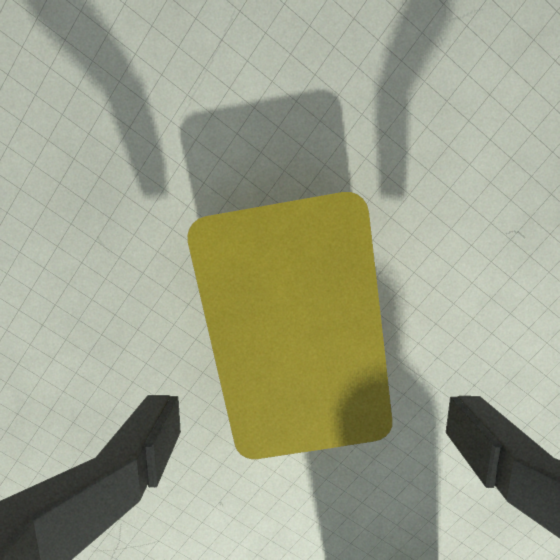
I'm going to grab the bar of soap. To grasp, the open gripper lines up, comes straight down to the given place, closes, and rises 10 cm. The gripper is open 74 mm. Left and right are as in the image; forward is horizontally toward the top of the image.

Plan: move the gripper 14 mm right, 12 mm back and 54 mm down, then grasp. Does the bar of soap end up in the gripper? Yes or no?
No
